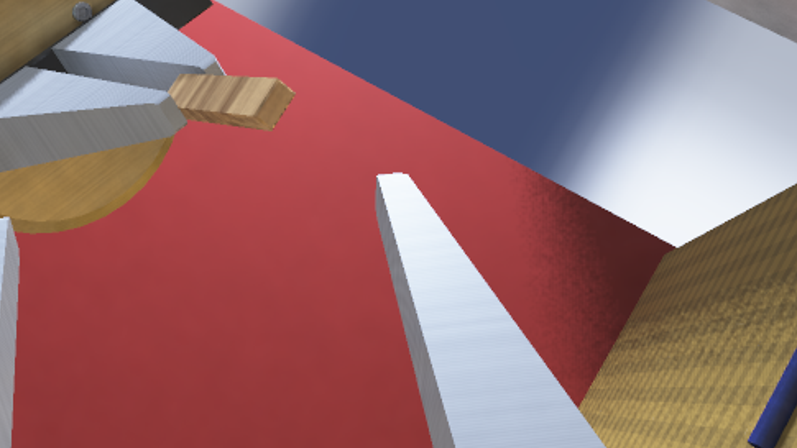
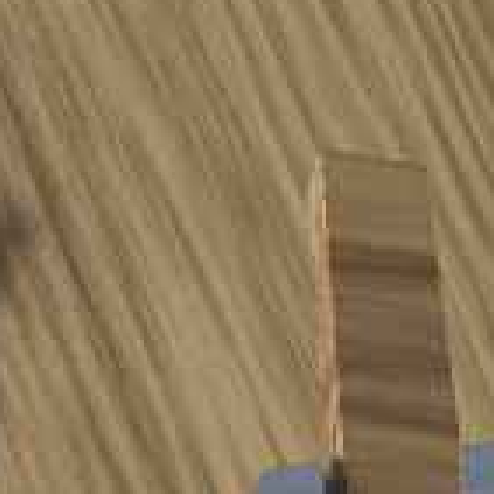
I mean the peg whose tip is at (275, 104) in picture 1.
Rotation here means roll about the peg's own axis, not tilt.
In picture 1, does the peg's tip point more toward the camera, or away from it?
Toward
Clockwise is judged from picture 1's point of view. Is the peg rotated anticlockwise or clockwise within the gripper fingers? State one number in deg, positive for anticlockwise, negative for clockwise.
+20
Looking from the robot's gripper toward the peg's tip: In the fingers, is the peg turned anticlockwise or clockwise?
Clockwise
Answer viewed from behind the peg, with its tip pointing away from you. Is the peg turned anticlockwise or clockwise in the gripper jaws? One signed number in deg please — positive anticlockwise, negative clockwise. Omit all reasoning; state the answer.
-20
